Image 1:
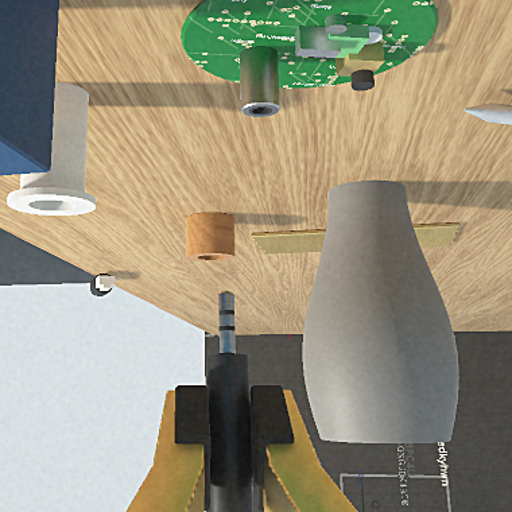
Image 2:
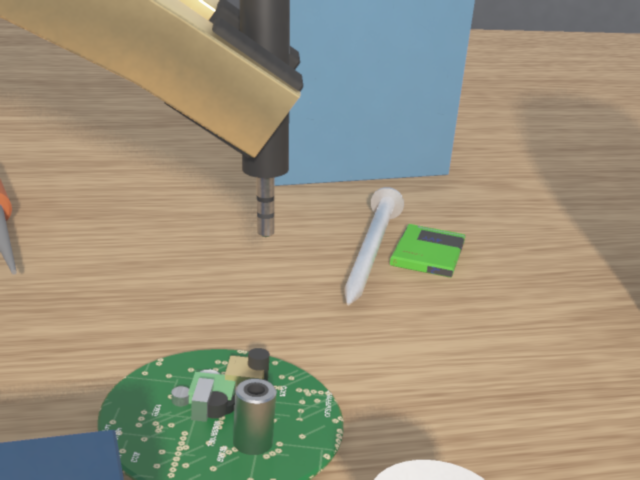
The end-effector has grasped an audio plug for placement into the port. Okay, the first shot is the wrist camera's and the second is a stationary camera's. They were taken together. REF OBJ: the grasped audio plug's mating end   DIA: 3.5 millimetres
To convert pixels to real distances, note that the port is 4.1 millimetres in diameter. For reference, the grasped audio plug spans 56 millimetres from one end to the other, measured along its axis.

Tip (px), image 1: (226, 292)
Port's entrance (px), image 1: (260, 110)
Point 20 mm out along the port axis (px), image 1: (263, 190)
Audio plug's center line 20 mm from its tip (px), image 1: (228, 384)
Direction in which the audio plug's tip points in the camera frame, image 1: [0.00, -0.94, 0.34]
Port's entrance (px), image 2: (256, 389)
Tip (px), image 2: (265, 234)
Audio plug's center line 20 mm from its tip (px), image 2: (265, 140)
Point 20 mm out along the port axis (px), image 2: (260, 314)
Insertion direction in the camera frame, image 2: [-0.08, 0.90, 0.43]
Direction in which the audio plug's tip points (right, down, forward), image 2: [-0.02, 0.90, 0.43]
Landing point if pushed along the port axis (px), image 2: (254, 413)
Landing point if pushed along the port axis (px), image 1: (223, 110)
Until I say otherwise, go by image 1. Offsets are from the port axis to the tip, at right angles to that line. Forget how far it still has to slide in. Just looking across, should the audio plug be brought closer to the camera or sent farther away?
farther away
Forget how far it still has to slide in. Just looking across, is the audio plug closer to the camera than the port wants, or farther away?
closer
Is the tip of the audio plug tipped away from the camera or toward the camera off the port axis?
Away
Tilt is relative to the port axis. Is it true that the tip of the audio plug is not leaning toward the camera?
Yes
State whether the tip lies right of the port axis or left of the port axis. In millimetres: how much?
9.0 mm left
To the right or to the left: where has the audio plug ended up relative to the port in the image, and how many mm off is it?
To the left, 9.0 mm
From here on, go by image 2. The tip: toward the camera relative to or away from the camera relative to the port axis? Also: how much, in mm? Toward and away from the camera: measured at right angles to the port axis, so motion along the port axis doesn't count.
9.1 mm toward
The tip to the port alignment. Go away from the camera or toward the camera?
Away
